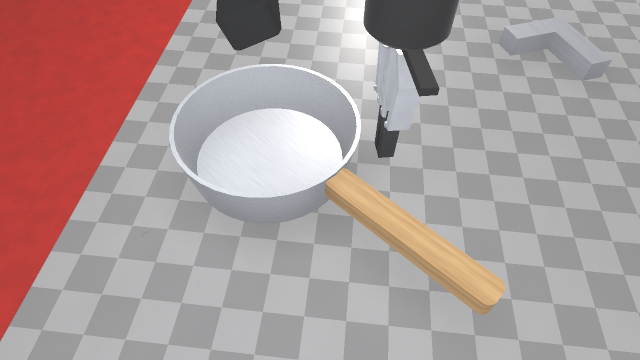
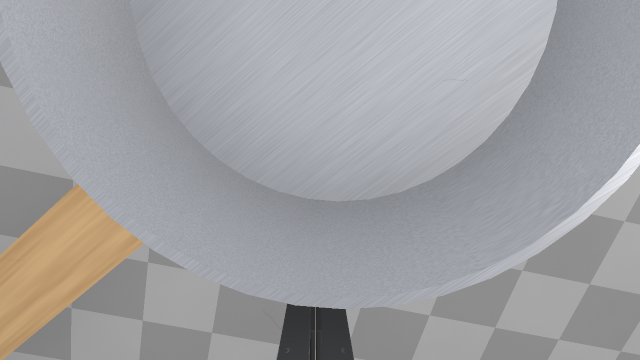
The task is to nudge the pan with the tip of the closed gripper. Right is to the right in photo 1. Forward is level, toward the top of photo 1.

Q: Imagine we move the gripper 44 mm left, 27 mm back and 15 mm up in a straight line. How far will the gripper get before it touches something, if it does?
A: About 21 mm
